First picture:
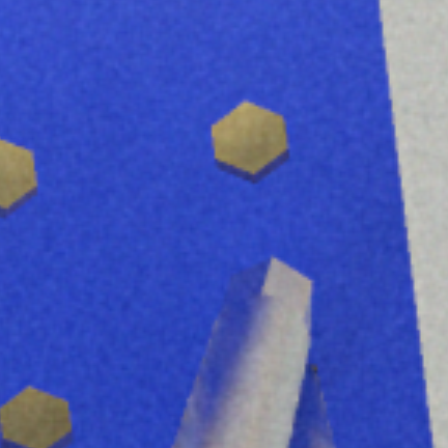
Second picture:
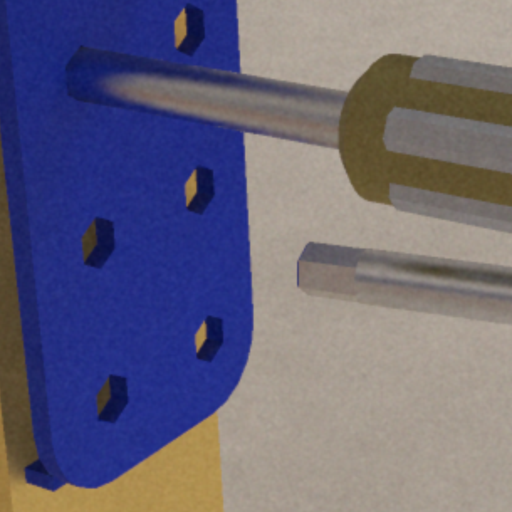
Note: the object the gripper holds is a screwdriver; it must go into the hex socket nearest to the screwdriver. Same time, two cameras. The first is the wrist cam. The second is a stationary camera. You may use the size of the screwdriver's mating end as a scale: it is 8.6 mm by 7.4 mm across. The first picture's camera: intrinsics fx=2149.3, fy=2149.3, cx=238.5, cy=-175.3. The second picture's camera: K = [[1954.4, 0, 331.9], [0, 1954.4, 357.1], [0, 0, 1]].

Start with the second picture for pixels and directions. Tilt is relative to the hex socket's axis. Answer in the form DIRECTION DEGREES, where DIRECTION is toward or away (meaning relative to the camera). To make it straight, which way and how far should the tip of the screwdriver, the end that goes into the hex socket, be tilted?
away 8

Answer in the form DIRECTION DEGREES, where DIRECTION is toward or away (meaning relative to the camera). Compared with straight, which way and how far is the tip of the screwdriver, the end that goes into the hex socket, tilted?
toward 8

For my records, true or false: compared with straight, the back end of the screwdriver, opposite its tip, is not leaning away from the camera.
False

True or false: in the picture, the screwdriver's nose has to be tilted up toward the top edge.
True

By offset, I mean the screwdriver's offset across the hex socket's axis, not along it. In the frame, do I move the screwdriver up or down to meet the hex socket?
down

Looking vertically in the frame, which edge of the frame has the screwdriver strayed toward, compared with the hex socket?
The top edge

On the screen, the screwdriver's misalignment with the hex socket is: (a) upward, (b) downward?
(a) upward

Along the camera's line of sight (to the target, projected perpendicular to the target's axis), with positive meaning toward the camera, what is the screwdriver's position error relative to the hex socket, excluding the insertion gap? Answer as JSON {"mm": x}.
{"mm": 1.0}

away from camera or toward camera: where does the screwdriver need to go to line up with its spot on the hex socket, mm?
away from camera, 1.0 mm

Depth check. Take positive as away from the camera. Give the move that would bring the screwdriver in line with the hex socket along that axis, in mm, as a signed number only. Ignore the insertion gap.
+1.0

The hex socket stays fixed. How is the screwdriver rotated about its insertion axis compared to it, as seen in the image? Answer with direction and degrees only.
clockwise 9 degrees

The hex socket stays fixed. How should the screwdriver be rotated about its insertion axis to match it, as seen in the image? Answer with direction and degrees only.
counterclockwise 9 degrees

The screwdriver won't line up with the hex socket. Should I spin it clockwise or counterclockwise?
Spin it 9° counterclockwise.
